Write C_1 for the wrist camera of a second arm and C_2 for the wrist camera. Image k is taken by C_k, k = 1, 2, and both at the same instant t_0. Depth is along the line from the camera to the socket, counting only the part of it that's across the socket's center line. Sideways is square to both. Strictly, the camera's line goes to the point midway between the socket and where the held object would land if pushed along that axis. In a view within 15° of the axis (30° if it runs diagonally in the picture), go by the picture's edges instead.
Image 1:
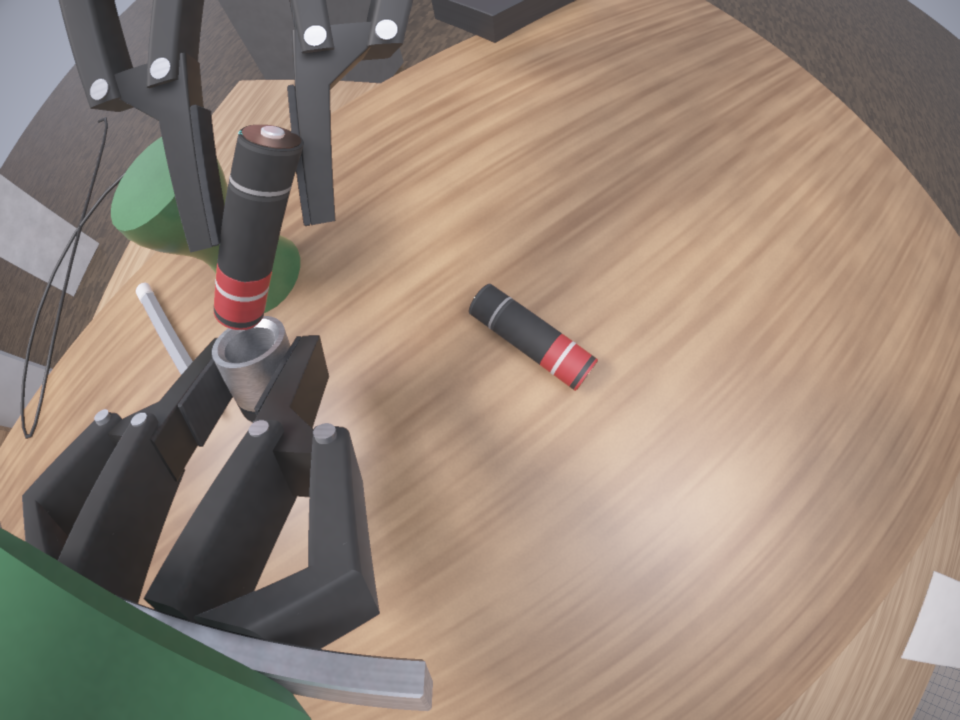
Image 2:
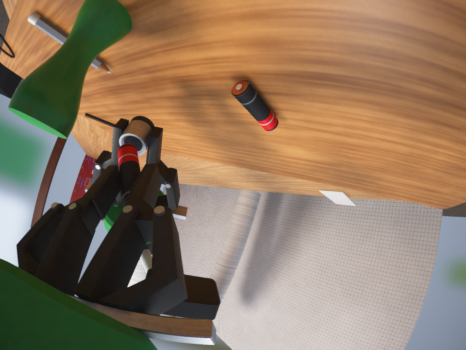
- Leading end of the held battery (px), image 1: (238, 312)
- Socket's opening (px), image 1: (247, 340)
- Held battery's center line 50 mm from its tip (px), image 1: (271, 135)
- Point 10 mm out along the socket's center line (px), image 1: (235, 311)
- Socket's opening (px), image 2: (132, 145)
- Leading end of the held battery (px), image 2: (127, 150)
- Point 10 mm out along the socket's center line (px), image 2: (127, 154)
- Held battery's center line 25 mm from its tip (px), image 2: (130, 178)
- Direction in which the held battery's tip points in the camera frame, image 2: [-0.38, -0.77, 0.51]
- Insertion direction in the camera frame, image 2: [0.04, -0.74, 0.67]
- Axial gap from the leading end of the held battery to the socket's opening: 8.1 mm
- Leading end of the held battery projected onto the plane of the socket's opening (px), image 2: (131, 143)
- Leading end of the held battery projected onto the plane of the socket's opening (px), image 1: (247, 335)

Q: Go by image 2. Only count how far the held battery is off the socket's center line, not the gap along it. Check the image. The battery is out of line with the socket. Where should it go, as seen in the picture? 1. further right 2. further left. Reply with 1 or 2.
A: 1

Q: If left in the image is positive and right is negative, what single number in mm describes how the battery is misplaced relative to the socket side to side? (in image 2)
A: +1.5 mm

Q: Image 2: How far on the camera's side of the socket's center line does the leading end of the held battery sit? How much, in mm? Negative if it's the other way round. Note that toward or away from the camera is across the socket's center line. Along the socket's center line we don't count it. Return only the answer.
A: +1.6

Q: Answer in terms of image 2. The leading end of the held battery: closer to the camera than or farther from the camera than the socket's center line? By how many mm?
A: Closer, 1.6 mm

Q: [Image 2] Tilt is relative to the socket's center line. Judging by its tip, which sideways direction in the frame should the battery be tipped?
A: Right
